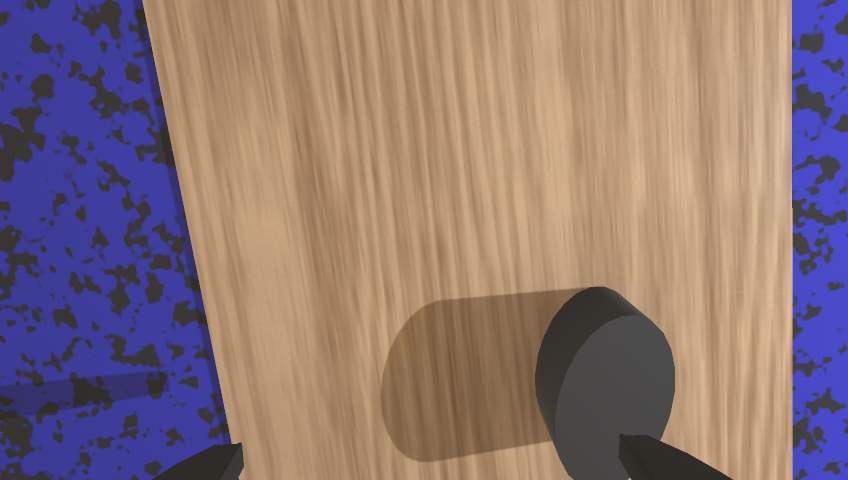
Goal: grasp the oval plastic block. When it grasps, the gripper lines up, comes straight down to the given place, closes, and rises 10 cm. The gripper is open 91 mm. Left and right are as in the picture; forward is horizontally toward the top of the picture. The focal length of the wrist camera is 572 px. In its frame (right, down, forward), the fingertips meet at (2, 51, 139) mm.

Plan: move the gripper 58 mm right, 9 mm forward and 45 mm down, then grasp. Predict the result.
It's held firmly, and lifts cleanly.

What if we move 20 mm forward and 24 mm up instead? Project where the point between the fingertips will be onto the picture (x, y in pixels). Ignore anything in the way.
(432, 425)

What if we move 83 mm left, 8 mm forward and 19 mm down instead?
(124, 386)

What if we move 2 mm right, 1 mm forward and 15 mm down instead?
(436, 414)

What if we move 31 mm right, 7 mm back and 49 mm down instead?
(524, 388)

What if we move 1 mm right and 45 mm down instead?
(431, 372)
